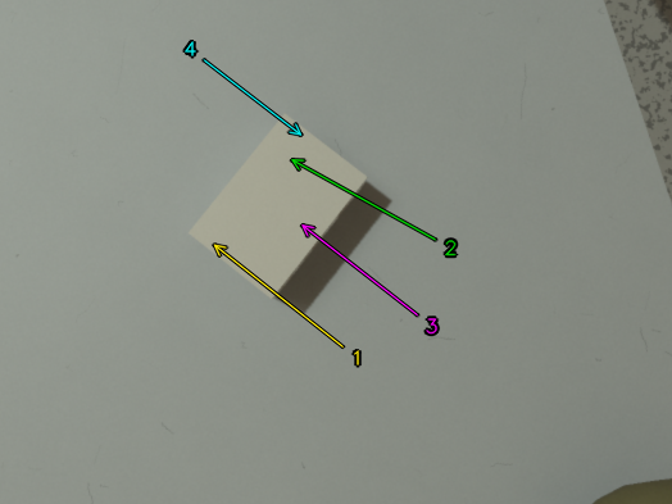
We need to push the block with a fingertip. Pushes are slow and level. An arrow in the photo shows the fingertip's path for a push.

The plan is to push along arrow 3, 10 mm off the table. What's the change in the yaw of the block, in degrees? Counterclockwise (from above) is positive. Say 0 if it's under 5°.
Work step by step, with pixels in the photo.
The push goes from [417, 315] to [302, 225].
In the photo, it goes mostly left.
The center of mass is at [279, 208].
The push's line passes through the center of mass.
Pushing left, through the center of mass, slides it with almost no turn.
Answer: 0
